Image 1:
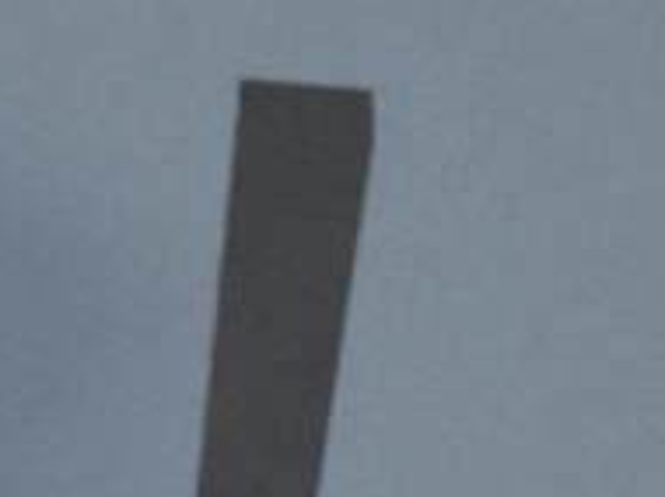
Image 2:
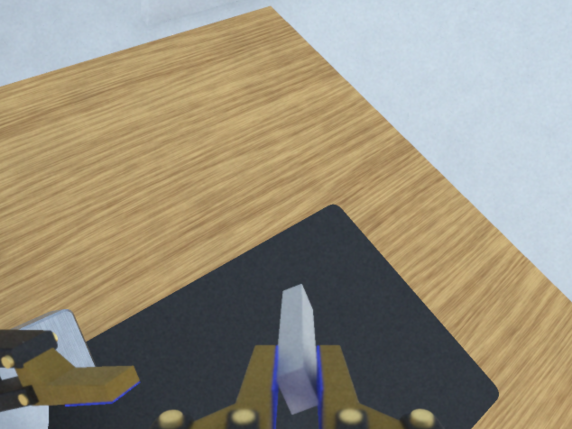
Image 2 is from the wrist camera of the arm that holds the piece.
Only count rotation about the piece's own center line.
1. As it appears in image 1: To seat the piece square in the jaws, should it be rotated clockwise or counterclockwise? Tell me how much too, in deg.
counterclockwise, 22 deg
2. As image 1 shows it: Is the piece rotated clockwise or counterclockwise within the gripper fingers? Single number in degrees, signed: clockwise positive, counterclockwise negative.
22
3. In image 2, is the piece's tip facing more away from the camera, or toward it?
away
